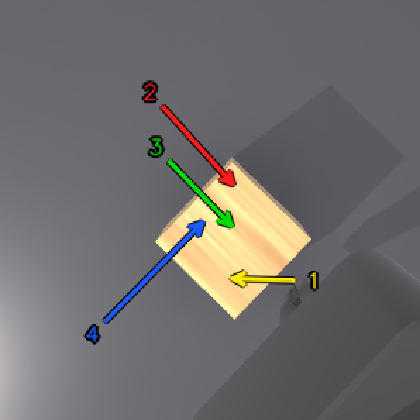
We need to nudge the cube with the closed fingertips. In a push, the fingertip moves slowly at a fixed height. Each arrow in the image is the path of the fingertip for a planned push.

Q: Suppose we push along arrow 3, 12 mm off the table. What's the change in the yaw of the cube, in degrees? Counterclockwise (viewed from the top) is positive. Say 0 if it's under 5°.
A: 0
